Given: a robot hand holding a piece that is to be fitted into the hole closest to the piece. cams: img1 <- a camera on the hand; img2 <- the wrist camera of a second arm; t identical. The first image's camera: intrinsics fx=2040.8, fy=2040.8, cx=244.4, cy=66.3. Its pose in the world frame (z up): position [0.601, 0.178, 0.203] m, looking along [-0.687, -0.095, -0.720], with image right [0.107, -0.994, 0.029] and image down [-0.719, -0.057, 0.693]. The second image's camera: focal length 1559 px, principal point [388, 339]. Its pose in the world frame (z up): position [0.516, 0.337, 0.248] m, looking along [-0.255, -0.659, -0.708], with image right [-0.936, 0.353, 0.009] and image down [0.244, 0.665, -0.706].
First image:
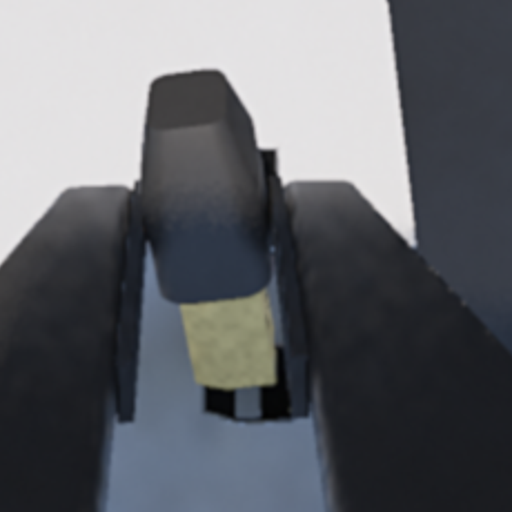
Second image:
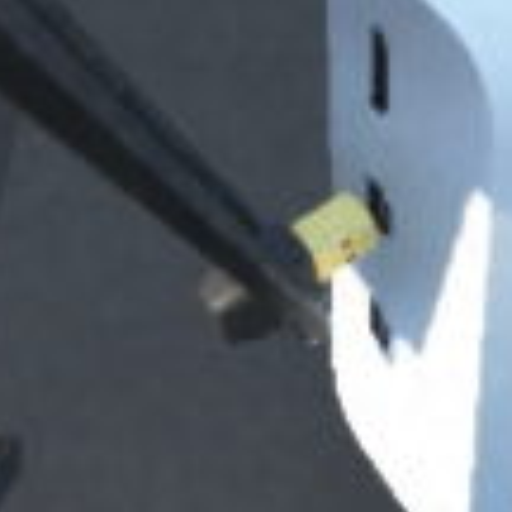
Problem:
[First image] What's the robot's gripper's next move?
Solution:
Tilt the piece's rear end 6° to the right and 12° nearer to the camera, pivoting on its tip. Move the piece 1 mm to the right. Then slide it straight in.
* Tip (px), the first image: [235, 361]
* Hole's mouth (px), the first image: [247, 383]
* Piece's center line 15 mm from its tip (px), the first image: [211, 231]
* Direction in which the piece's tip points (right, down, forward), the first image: [0.14, 0.84, 0.52]
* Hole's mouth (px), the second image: [379, 208]
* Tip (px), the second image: [365, 219]
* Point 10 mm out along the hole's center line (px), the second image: [322, 227]
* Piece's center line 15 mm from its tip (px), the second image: [287, 269]
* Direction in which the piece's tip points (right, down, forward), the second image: [0.81, -0.54, 0.25]
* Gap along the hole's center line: 3 mm
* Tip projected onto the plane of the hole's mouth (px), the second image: [381, 213]
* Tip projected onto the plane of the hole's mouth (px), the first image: [236, 380]

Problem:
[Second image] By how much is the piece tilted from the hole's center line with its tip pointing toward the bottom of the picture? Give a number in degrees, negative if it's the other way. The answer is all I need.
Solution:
-13

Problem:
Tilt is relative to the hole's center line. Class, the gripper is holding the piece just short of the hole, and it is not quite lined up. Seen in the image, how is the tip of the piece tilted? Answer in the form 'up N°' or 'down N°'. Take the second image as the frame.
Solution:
up 13°
